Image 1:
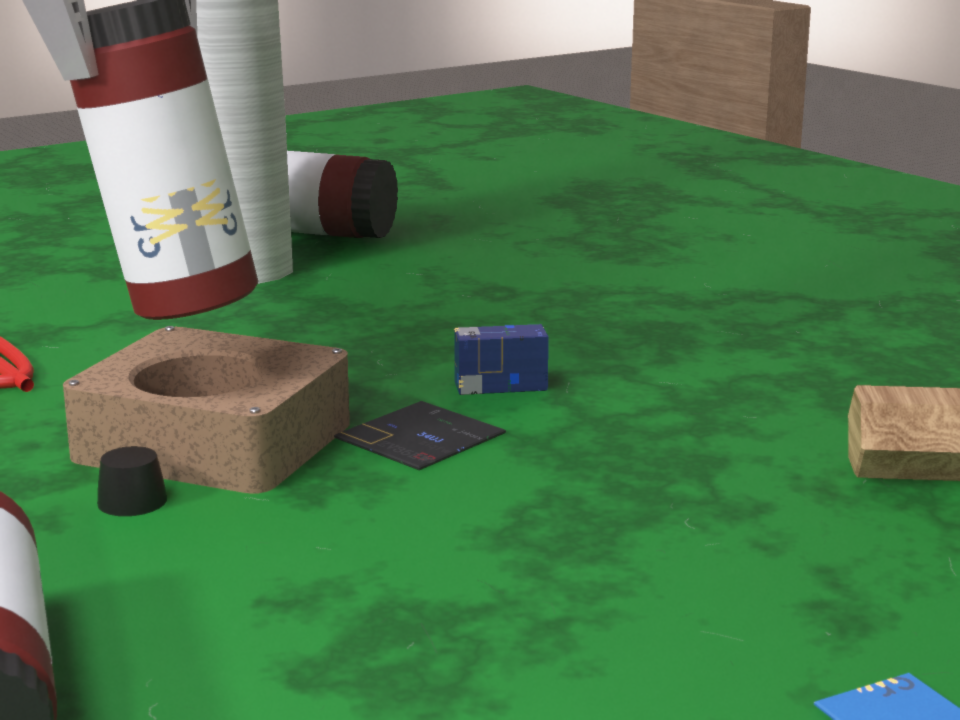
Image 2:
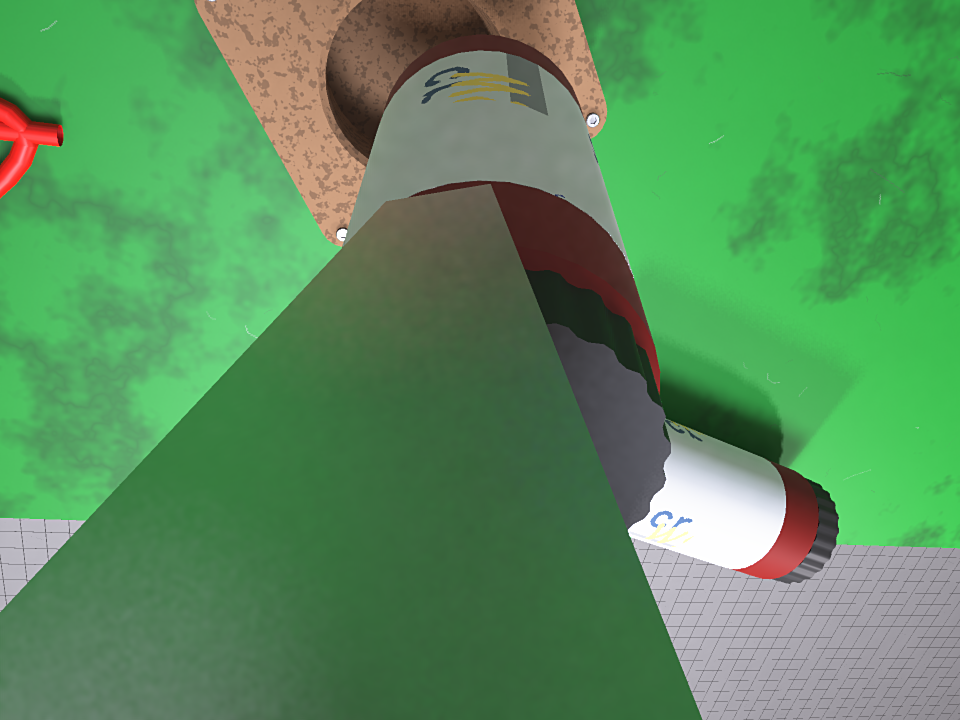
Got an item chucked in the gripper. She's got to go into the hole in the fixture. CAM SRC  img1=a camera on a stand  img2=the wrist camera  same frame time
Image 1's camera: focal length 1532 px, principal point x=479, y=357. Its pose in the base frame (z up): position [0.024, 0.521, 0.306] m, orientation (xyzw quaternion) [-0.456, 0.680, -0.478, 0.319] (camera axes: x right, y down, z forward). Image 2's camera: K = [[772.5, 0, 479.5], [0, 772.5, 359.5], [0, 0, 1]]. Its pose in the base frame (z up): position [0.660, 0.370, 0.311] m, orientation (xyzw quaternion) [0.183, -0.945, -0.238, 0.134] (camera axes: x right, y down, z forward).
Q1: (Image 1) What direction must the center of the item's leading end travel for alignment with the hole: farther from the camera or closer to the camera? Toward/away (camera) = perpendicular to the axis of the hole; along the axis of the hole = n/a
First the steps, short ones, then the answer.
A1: Leading end at x=197, y=300, hole at x=198, y=372
Gap along the axis ≈ 35.7 mm
Pushed straight in, it lands at x=202, y=383
Its miss has a component of 11.4 px closer to the camera
Scale that way ≈ 0.84 px/mm
Offset = 11.4 / 0.84 = 13.6 mm
=> Farther
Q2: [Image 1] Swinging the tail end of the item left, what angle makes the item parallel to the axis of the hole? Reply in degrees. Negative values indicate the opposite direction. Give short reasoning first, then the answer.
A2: Leading end at x=197, y=300
50 mm back along its center line: x=165, y=179
If it were straight, that would be at x=189, y=178
The difference has a component of 24.2 px left
At about 2.61 px/mm, that's 24.2 / 2.61 = 9.3 mm
Its tail end leans asin(9.3 / 50) = 11° that way, so its leading end points right
=> -11
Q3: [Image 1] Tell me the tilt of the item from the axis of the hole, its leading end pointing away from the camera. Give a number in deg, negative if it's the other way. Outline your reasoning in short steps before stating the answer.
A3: If it were straight, the item would be seen about 73° from end-on
It's seen about 77° from end-on
Its tail end leans 77 - 73 = 4° farther from the camera, so its leading end points closer to the camera
=> -4
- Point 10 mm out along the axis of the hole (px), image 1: x=196, y=349
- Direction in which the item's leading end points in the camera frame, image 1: [0.19, 0.93, 0.30]
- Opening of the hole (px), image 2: x=420, y=84
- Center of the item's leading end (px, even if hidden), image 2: x=482, y=138
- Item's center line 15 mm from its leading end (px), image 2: x=482, y=161
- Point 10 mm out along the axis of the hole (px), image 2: x=423, y=92
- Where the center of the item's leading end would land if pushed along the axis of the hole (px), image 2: x=461, y=107
